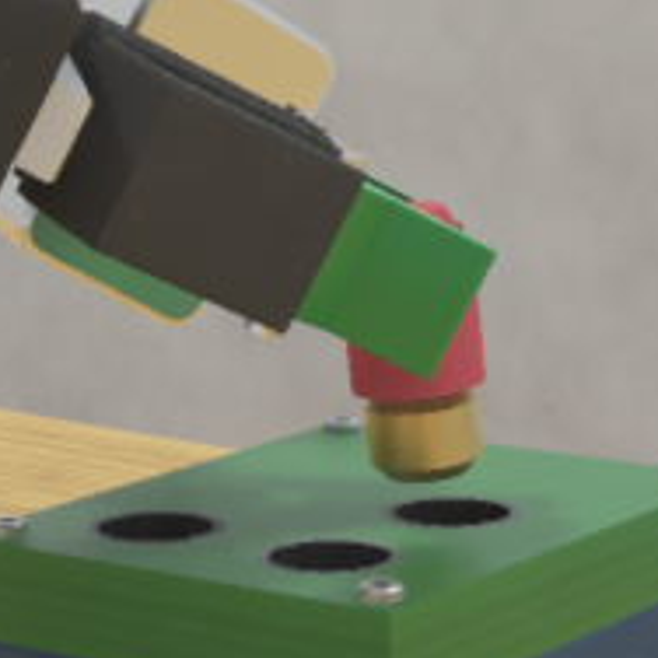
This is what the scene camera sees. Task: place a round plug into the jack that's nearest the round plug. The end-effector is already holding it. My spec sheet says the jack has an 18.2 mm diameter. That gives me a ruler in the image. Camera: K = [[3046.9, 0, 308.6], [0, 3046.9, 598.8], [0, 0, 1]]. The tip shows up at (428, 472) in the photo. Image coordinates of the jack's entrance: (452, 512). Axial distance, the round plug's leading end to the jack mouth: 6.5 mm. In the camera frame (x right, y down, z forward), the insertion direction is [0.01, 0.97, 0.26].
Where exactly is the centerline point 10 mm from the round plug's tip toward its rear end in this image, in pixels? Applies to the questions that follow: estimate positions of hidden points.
(421, 409)

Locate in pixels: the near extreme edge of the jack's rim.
(452, 526)

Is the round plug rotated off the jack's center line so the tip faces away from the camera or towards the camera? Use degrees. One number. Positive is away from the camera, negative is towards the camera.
2

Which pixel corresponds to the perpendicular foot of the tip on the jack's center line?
(452, 471)

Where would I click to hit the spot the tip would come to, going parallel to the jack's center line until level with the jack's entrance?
(428, 513)

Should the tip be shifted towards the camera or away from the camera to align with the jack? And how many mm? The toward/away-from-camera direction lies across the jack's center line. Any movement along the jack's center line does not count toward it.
Unclear from this view: somewhere between 6 mm towards and 4 mm away. I'd look again from closer, or from another side.

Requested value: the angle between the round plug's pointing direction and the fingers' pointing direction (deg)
55°

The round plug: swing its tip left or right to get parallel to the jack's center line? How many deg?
left, 6°

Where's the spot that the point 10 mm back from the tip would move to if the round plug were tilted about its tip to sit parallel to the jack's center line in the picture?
(428, 408)

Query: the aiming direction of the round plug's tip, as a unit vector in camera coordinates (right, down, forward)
[0.12, 0.95, 0.28]
